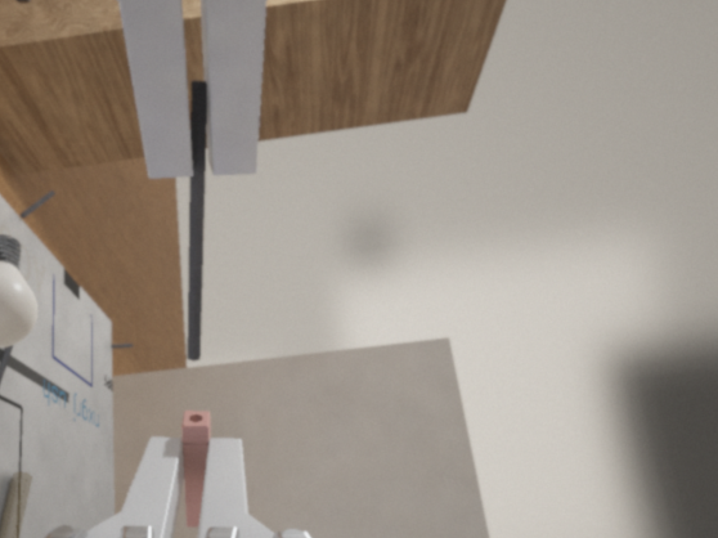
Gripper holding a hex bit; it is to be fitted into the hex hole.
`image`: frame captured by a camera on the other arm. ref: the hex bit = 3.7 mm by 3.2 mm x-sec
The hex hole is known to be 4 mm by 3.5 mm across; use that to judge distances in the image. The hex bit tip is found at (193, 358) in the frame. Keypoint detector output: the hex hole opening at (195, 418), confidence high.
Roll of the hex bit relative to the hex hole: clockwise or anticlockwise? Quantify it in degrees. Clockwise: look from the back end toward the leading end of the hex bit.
Can't tell exactly from this view: probably between 9° clockwise and 29° anticlockwise. I'd look again from closer, or from another side.

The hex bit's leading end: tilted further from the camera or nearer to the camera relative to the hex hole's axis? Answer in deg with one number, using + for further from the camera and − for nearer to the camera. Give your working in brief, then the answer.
If it were straight, the hex bit would be seen about 60° from end-on
It's seen about 61° from end-on
Its back end leans 61 - 60 = 1° further from the camera, so its leading end points nearer to the camera
Answer: -1

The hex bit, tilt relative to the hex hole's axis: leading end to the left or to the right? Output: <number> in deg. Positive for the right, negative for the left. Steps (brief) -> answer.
Leading end at (193, 358)
50 mm back along its center line: (198, 145)
If it were straight, that would be at (186, 146)
The difference has a component of 12.0 px to the right
At about 4.9 px/mm, that's 12.0 / 4.9 = 2.4 mm
Its back end leans asin(2.4 / 50) = 3° that way, so its leading end points to the left
Answer: -3
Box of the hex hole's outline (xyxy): [189, 414, 202, 422]
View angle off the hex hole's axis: 54°

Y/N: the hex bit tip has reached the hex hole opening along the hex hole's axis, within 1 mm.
No
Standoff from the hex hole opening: 18.5 mm
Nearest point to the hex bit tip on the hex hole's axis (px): (193, 358)
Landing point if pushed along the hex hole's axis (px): (196, 418)
